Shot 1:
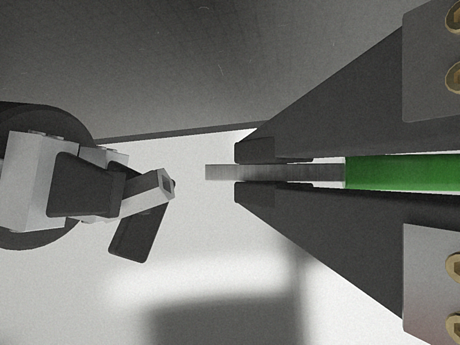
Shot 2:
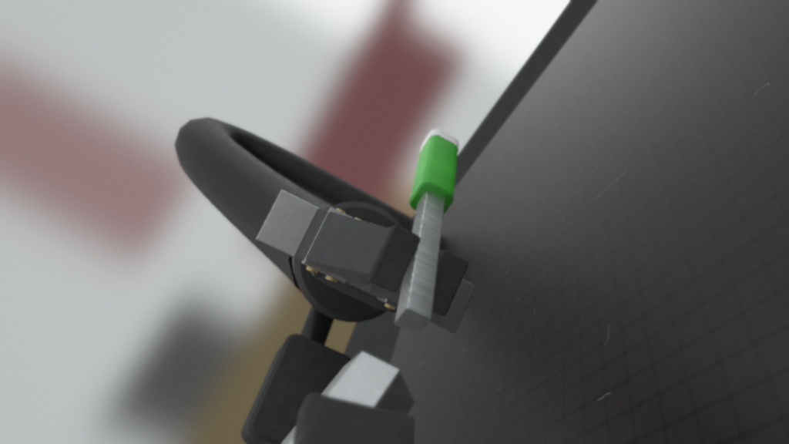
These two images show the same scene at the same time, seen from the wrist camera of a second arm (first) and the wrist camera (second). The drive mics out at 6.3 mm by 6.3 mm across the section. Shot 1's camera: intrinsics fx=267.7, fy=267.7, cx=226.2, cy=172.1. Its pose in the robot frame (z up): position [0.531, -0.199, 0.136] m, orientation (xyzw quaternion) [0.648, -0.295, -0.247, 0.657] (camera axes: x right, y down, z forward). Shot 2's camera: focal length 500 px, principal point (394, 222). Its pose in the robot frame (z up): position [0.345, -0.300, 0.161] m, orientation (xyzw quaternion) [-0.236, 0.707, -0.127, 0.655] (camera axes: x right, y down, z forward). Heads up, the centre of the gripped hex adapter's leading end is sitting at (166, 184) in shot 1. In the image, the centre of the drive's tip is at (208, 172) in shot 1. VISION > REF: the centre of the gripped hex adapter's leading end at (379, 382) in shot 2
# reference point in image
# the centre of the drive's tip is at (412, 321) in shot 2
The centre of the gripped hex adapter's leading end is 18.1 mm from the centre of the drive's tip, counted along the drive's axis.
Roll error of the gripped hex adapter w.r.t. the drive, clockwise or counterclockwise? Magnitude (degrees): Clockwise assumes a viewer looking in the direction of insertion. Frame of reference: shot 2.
counterclockwise, 23°
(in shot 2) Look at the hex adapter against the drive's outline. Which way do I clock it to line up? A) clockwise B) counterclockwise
A
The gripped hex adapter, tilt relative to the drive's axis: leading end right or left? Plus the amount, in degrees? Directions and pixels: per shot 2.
right, 21°
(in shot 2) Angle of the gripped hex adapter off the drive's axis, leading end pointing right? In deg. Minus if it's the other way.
21
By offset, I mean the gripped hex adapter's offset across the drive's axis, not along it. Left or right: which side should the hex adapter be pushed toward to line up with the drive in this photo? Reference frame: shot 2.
right
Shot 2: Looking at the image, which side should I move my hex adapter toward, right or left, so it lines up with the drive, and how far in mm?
Right, 4.6 mm
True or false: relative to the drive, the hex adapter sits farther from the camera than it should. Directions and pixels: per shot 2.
False
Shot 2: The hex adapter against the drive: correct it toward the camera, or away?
away
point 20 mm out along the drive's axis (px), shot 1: (163, 172)
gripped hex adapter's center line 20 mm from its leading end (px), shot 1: (124, 199)
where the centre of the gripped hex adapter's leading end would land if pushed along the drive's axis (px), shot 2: (392, 315)
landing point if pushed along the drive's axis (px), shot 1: (207, 184)
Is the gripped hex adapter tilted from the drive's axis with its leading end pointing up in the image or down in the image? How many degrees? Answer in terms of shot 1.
up, 20°
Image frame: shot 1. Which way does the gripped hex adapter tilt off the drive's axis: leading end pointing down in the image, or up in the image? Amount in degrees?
up, 20°
